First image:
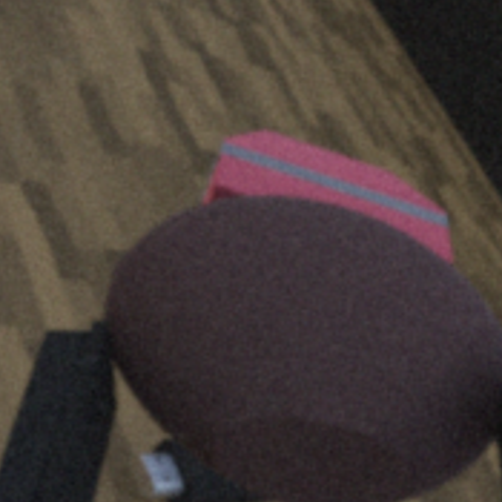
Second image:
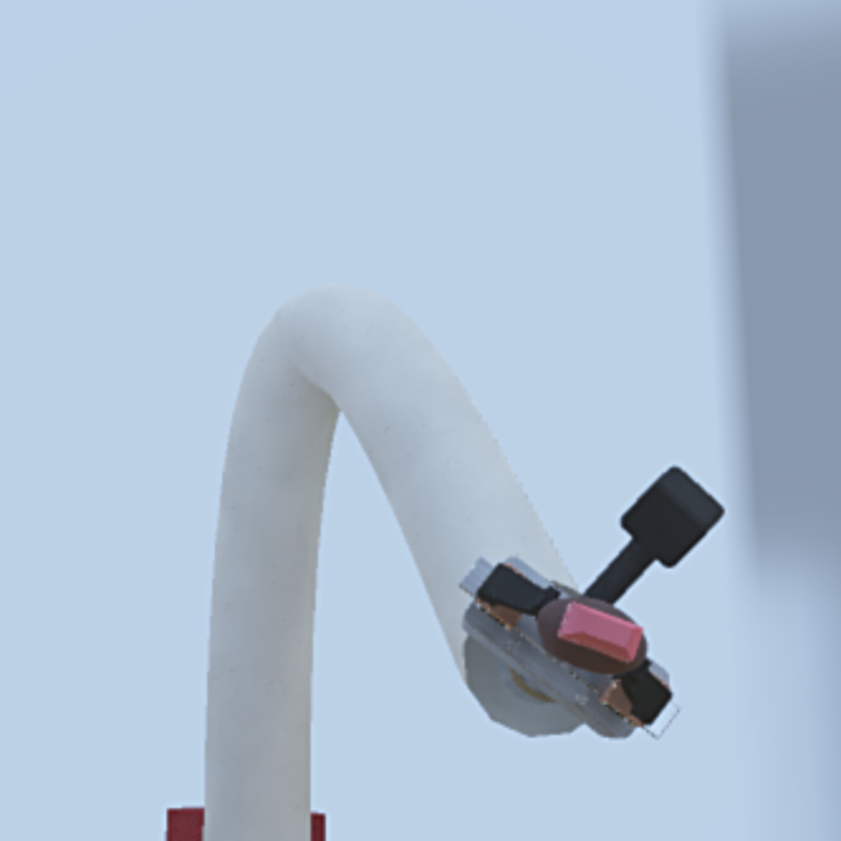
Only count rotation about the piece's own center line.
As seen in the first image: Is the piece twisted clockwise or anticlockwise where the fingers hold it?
Clockwise
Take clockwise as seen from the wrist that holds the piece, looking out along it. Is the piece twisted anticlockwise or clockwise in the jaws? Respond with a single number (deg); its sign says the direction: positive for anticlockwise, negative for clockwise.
-17.8
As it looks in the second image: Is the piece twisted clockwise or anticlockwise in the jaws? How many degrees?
17.8 degrees anticlockwise
